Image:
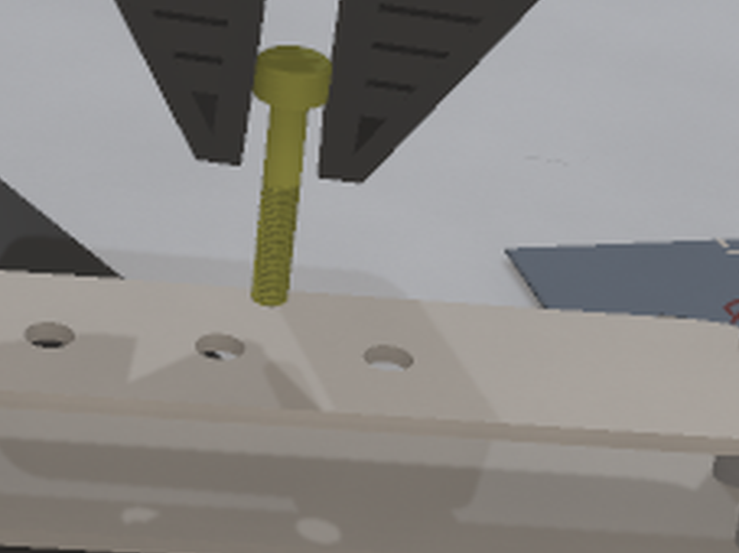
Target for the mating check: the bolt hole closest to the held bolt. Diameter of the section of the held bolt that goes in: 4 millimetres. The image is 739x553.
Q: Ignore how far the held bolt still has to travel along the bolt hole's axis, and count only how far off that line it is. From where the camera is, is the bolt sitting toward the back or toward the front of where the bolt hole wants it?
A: back
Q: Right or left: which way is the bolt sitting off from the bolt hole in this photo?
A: right
